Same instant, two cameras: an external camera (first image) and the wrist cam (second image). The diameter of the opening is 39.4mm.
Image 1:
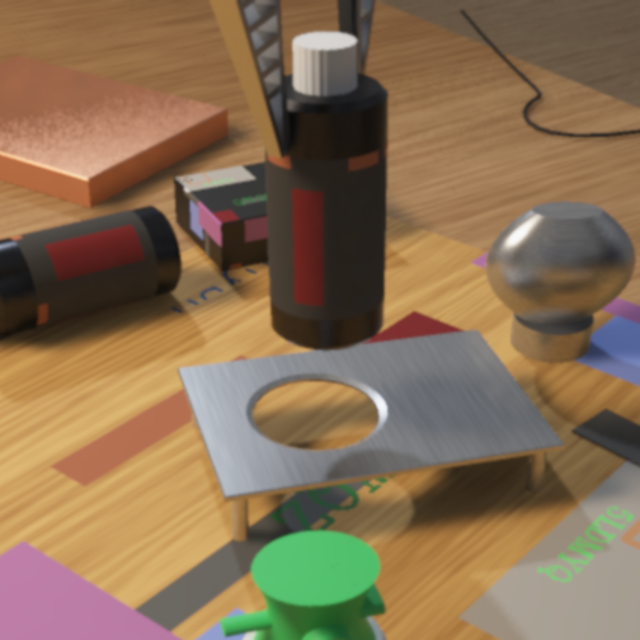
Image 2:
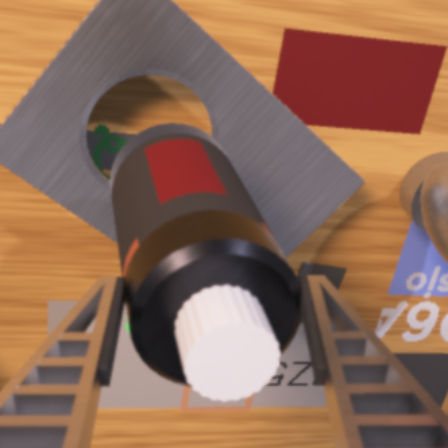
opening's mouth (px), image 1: (316,410)
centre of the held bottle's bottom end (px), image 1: (327,326)
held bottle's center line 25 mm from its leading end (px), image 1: (326,249)
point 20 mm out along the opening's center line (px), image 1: (317,354)
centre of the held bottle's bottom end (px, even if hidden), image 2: (170,179)
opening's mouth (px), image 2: (150,138)
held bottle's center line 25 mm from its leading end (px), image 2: (183,217)
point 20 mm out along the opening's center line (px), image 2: (155,164)
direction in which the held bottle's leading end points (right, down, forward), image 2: [-0.18, -0.49, 0.85]
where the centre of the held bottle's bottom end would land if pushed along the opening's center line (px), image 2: (161,141)
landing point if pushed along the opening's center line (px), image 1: (325,406)
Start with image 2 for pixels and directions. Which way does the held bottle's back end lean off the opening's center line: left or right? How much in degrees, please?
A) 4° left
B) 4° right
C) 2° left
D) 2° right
D
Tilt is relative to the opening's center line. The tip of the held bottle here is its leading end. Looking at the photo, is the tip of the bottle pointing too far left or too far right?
It's pointing too far left.
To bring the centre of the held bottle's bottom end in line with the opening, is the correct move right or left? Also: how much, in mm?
left, 3.1 mm
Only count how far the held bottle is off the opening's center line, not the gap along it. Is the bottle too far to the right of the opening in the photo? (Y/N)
Y
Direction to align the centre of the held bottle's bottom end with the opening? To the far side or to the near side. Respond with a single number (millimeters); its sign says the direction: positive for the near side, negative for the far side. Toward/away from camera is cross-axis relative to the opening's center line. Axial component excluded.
+1.8
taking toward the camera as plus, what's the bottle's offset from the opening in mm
-1.8 mm
